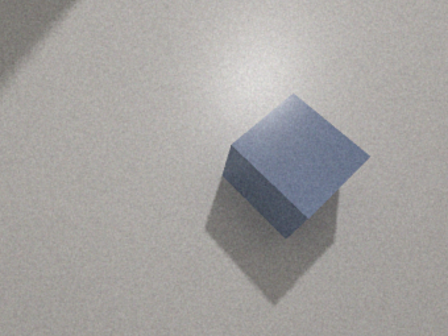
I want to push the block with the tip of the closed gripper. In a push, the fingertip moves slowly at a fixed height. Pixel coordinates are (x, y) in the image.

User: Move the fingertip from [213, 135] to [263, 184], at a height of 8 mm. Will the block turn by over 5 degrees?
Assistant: Yes.
